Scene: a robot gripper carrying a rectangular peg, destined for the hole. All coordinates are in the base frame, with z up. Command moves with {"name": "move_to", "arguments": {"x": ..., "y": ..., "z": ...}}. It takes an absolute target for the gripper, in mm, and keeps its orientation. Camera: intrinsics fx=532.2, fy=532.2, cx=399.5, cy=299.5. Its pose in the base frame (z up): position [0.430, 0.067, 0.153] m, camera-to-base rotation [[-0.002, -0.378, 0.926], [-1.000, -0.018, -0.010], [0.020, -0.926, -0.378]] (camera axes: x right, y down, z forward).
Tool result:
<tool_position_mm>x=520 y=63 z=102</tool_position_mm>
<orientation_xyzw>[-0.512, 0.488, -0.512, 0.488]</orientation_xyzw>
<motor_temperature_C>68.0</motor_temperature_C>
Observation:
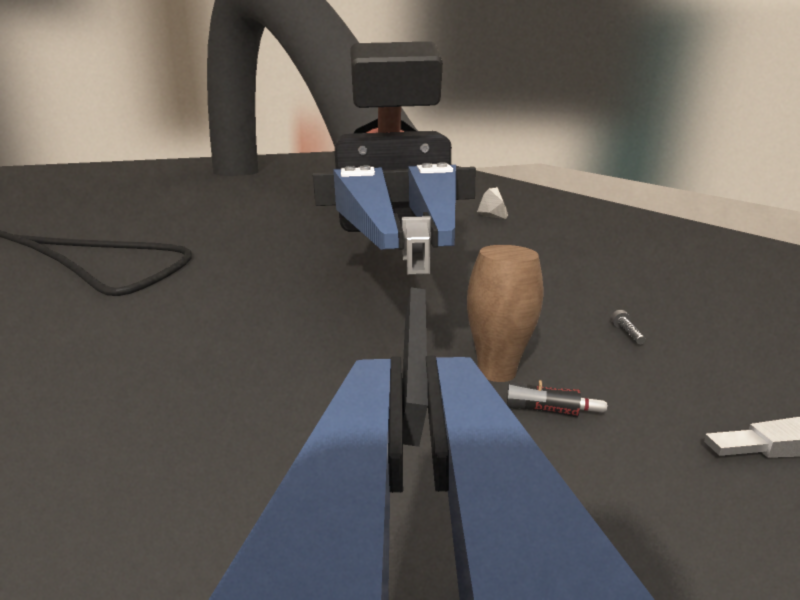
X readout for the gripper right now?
520 mm
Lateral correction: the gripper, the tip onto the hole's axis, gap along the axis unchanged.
{"name": "move_to", "arguments": {"x": 520, "y": 60, "z": 98}}
